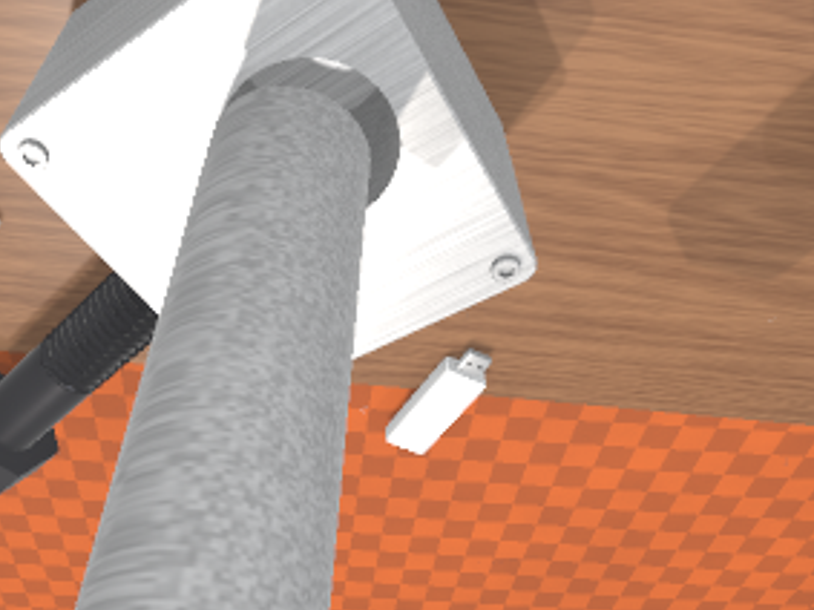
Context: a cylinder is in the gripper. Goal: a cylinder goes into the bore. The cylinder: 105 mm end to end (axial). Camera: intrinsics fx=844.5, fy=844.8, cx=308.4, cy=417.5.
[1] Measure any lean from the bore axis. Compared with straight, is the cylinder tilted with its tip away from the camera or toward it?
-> It's tilted with its tip toward the camera.

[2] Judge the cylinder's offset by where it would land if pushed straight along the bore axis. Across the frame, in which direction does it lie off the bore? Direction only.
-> left

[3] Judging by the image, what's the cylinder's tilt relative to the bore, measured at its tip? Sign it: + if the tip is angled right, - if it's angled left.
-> 3°

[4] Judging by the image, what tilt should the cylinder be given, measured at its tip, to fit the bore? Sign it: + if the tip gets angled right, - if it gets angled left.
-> -3°

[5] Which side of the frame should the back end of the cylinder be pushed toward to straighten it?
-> Right
